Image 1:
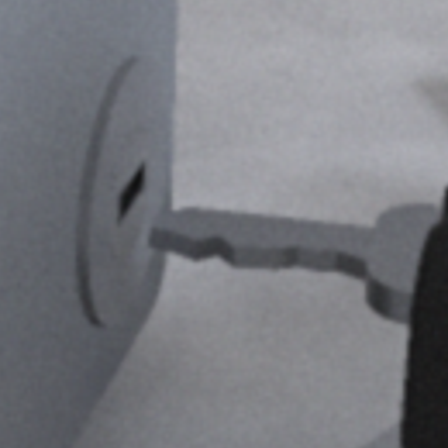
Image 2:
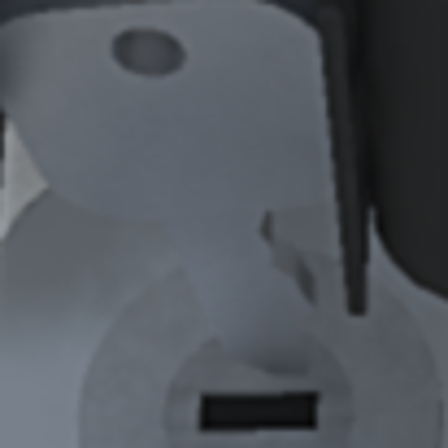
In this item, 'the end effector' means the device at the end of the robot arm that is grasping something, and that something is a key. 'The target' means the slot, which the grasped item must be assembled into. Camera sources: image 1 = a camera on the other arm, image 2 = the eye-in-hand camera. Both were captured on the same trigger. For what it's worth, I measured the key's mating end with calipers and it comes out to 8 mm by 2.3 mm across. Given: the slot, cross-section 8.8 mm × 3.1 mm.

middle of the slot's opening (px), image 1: (130, 192)
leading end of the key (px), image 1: (151, 231)
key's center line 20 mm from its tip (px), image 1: (358, 255)
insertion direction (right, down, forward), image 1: [-0.95, -0.13, 0.27]
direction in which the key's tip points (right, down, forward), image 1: [-0.97, -0.10, 0.20]
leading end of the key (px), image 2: (293, 360)
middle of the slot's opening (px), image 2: (258, 412)
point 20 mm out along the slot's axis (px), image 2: (211, 262)
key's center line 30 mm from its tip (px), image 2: (180, 98)
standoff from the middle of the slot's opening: 3.0 mm
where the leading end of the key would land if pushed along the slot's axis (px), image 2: (298, 380)
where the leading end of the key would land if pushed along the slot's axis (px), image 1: (121, 226)

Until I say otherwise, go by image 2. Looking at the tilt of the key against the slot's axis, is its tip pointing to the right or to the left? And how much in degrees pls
right, 5°

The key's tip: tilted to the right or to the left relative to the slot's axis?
right

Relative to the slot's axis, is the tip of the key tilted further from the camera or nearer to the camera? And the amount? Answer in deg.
nearer, 1°

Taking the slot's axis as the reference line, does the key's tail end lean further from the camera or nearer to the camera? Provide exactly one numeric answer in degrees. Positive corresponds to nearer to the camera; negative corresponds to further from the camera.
-1

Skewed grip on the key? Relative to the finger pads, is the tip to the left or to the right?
right

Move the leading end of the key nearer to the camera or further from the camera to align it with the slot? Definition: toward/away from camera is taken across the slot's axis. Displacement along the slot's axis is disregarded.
nearer

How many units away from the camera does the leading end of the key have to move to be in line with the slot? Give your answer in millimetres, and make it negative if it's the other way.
-1.5

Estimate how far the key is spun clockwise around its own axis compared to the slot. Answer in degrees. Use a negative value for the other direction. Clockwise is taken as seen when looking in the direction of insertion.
0

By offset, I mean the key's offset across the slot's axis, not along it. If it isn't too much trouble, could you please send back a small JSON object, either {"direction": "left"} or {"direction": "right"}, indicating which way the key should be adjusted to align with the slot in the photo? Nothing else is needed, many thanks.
{"direction": "left"}

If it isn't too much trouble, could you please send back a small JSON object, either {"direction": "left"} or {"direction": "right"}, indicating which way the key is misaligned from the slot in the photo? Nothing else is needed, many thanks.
{"direction": "right"}

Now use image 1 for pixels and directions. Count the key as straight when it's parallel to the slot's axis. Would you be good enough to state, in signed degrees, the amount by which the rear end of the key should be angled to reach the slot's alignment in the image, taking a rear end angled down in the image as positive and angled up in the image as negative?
+2°

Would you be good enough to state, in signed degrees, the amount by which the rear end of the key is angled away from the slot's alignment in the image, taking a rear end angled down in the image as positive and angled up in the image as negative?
-2°
